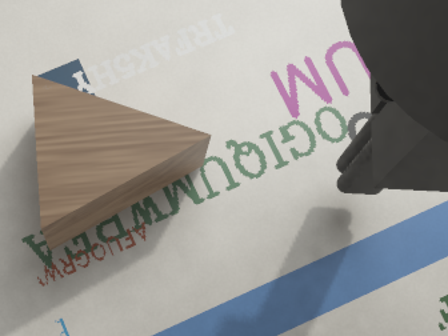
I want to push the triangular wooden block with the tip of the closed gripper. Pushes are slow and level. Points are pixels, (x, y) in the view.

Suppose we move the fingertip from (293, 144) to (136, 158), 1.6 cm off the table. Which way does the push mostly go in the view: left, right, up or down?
left

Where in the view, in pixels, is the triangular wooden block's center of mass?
(96, 160)

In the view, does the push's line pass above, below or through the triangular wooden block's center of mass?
Through it

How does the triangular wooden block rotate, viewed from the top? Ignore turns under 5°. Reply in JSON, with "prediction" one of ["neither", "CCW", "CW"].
{"prediction": "neither"}
